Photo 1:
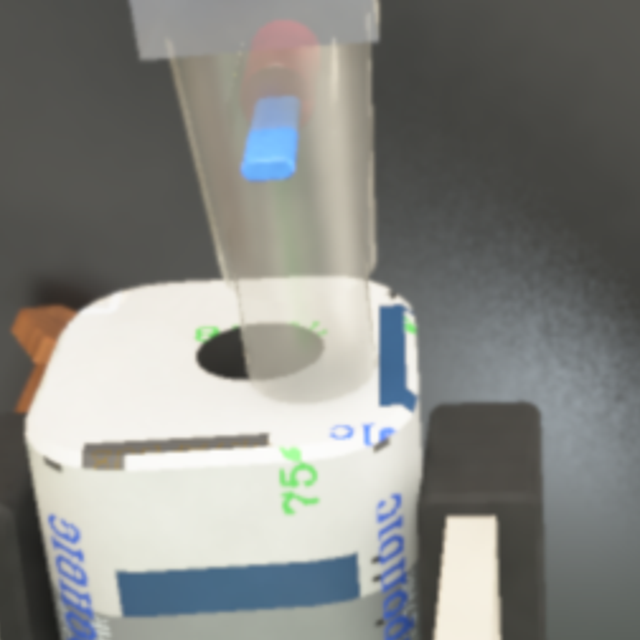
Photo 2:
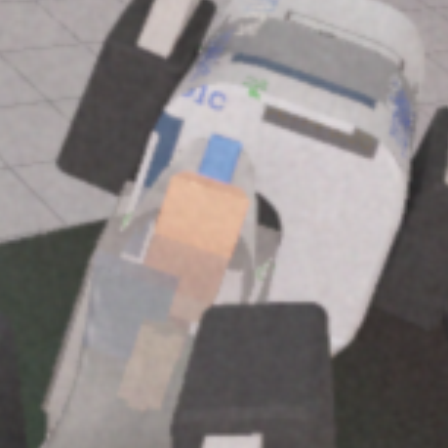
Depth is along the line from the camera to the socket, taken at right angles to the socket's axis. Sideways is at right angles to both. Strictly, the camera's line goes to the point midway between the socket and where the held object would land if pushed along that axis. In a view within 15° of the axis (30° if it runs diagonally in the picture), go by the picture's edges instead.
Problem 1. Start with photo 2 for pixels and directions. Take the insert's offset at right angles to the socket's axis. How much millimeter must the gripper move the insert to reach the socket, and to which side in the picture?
4.1 mm to the right
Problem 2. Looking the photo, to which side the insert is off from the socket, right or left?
Left
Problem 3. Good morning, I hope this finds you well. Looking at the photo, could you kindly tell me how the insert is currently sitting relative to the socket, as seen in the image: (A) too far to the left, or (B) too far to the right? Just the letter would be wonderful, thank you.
A
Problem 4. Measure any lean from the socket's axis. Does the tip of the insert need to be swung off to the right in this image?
Yes.
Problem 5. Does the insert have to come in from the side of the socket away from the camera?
No
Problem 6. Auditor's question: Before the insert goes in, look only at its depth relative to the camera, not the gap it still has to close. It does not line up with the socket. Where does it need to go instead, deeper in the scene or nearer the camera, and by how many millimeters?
Deeper in the scene, 4.0 mm
